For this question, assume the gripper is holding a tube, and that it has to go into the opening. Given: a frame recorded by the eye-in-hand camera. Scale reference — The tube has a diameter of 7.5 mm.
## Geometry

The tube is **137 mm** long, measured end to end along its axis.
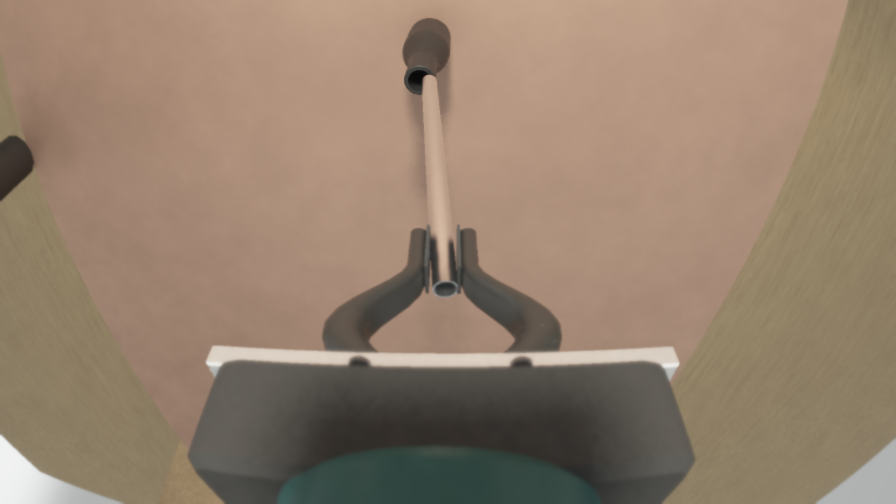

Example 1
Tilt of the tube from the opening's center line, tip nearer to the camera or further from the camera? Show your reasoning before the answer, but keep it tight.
If it were straight, the tube would be seen about 18° from end-on
It's seen about 25° from end-on
Its rear end leans 25 - 18 = 7° further from the camera, so its tip points nearer to the camera
Answer: Nearer

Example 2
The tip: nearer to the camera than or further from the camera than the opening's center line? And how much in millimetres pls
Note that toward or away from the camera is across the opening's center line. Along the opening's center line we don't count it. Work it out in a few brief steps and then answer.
Tip at [429, 81], opening at [419, 80]
Gap along the axis ≈ 9.3 mm
Pushed straight in, it lands at [430, 76]
Its miss has a component of 6.2 px nearer to the camera
Scale that way ≈ 1.76 px/mm
Offset = 6.2 / 1.76 = 3.5 mm
Answer: 3.5 mm nearer
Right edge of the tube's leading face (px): [436, 82]
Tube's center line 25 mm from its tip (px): [430, 103]
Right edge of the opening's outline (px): [430, 82]
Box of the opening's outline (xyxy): [407, 69, 430, 91]
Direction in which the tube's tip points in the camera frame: [-0.07, -0.72, 0.69]
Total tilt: 8 deg
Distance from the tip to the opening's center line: 6.2 mm
